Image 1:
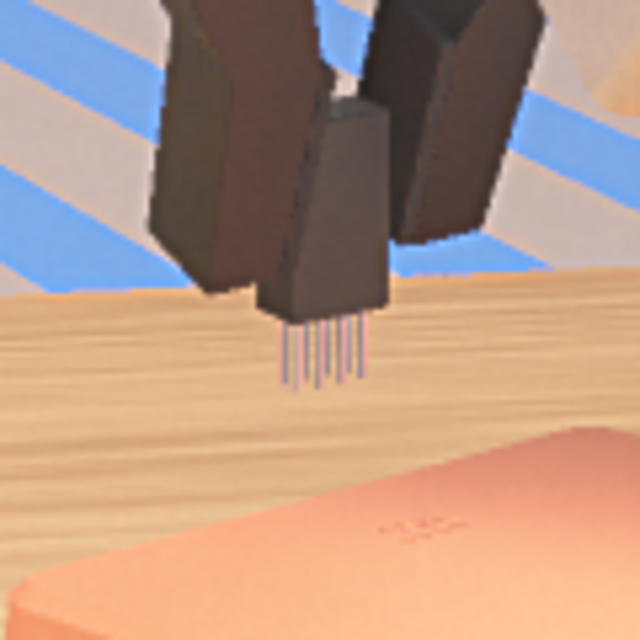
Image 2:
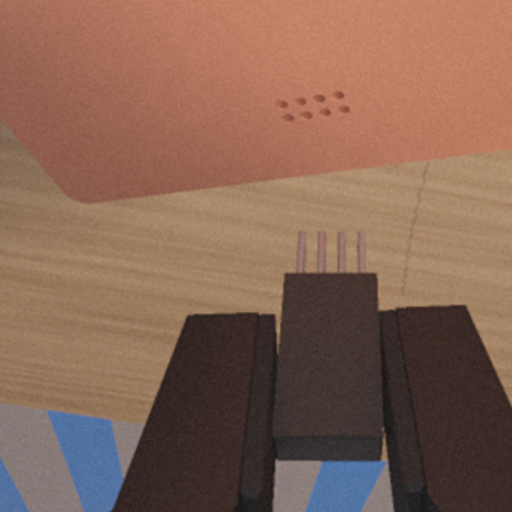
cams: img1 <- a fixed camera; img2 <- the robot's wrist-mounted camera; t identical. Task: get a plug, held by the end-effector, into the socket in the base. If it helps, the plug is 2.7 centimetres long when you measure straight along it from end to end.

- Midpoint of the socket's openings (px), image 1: (422, 527)
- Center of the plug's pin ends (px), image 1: (322, 381)
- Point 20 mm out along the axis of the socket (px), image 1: (434, 320)
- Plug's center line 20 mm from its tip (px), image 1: (322, 179)
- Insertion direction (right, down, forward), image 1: [-0.04, 0.99, 0.10]
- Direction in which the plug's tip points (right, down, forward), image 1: [0.01, 0.99, 0.15]
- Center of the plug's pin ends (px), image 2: (331, 238)
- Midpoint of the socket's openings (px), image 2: (312, 107)
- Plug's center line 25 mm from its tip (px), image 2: (328, 432)
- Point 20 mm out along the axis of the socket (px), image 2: (293, 234)
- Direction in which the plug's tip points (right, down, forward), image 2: [0.01, -0.68, 0.73]
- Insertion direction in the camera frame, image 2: [0.09, -0.69, 0.71]
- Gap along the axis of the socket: 11 mm
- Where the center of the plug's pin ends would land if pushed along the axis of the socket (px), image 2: (338, 173)
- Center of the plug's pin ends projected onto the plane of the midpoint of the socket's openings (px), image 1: (316, 494)

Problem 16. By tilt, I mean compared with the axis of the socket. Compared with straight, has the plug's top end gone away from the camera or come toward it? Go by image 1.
Toward

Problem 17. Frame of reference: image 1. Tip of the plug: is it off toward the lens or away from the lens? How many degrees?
Away from the lens, 3°

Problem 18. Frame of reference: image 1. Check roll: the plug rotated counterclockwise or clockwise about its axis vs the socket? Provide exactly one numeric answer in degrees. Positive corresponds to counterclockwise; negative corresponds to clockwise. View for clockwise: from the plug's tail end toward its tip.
-16

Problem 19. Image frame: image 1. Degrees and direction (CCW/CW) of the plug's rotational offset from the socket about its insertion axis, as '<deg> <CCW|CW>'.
16 CW

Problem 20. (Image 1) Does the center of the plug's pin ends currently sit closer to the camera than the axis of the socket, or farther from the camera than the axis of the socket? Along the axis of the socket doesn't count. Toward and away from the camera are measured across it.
Farther

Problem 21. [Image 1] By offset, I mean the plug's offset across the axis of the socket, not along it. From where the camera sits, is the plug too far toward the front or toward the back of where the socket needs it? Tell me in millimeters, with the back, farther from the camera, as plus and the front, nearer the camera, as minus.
+8 mm

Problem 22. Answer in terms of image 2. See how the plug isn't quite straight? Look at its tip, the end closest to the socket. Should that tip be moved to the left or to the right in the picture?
Right

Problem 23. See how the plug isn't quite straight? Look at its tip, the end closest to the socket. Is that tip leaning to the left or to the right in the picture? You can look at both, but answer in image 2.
Left
